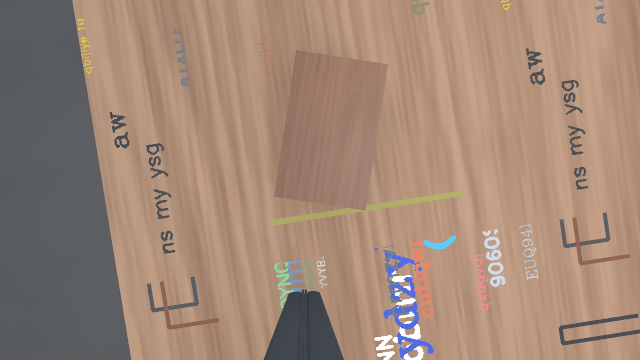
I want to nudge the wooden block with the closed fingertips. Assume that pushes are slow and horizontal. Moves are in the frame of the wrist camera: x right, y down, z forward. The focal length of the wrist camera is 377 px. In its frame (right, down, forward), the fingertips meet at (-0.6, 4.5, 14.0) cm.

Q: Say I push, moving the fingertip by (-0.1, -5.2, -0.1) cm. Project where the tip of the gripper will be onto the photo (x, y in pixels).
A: (302, 159)

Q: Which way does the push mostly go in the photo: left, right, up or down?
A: up

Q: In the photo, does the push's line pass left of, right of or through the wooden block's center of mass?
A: Left of it

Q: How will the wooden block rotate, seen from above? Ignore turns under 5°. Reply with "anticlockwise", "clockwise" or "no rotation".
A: clockwise
